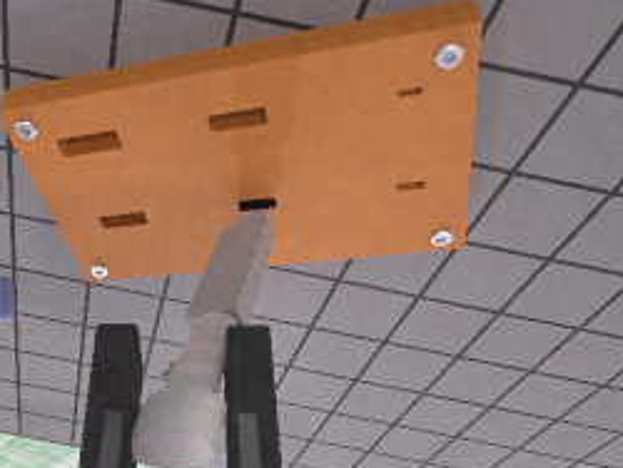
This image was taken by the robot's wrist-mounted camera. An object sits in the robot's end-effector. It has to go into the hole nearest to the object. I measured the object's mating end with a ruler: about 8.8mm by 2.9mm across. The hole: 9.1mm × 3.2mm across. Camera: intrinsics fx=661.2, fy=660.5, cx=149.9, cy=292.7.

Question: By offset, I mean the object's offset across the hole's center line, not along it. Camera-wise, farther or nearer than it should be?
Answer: Farther
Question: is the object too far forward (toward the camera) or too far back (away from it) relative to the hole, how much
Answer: too far back, 2.0 mm
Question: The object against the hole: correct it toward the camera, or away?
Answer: toward the camera
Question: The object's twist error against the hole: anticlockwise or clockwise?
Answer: The twist error is anticlockwise.
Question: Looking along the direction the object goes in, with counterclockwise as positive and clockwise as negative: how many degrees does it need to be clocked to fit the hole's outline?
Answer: -12.1°
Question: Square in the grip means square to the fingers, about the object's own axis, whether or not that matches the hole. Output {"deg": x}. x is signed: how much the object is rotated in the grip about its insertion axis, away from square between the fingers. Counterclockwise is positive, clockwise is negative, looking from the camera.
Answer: {"deg": 23.9}
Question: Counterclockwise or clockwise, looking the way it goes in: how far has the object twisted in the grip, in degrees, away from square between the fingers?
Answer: counterclockwise, 23.9 degrees
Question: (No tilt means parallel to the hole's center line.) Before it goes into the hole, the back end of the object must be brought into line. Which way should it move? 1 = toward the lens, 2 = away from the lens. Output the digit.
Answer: 2
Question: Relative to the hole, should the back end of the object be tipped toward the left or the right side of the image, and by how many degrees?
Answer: Toward the right side, 9.0 degrees
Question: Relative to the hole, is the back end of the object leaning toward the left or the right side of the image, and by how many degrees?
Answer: Toward the left side, 9.0 degrees
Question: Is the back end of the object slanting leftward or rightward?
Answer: It slants leftward.
